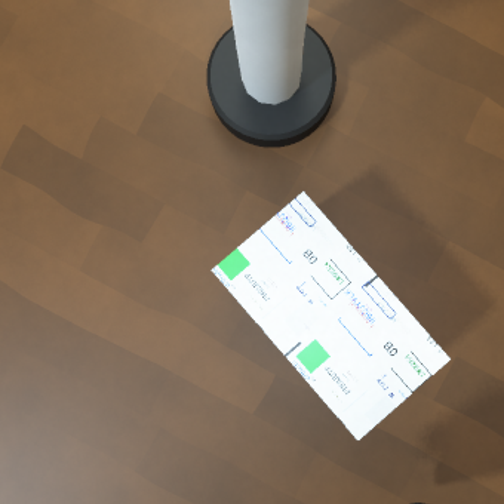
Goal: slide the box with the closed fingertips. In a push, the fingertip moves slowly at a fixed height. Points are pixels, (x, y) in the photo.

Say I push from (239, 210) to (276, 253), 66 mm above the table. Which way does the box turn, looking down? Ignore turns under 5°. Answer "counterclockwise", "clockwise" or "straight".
straight
